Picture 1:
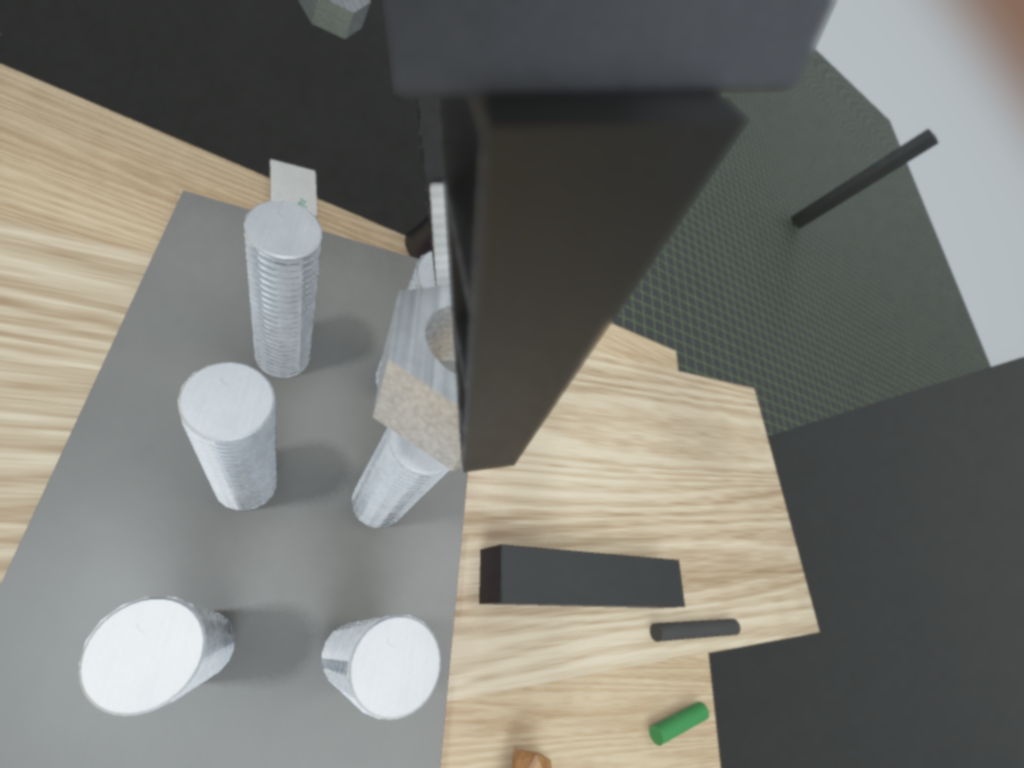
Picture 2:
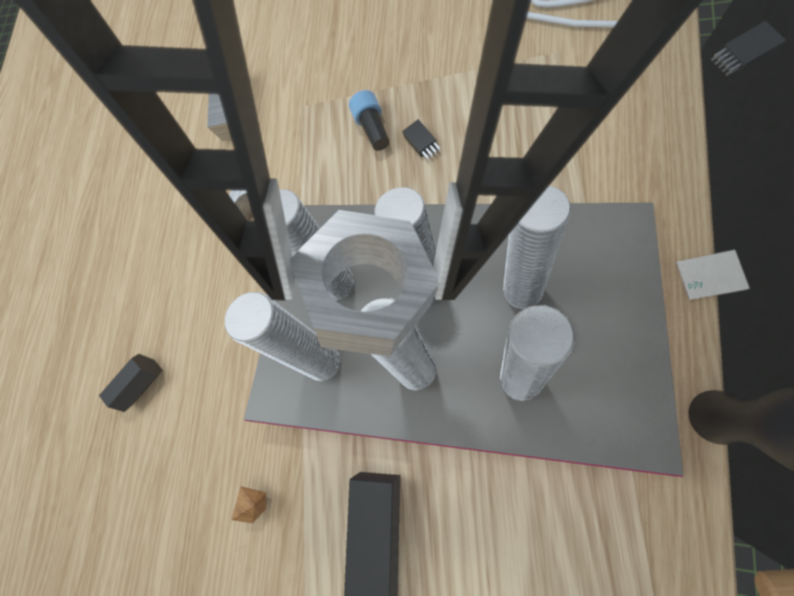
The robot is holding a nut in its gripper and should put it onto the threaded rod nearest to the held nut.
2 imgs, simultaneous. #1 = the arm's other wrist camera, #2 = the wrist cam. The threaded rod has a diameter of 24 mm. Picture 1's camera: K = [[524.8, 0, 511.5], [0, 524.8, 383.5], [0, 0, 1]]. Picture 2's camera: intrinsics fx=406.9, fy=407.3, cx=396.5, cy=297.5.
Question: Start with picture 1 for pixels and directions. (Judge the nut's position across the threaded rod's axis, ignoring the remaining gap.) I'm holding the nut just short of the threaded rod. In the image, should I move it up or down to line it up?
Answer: down

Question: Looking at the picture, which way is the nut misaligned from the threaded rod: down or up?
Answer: Up

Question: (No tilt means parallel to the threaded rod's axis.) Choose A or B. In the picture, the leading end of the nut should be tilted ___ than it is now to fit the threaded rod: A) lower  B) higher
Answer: B

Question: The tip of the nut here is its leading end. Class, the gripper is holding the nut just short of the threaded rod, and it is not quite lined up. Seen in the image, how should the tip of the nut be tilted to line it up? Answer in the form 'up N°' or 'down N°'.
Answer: up 16°

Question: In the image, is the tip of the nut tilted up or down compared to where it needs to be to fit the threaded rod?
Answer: down
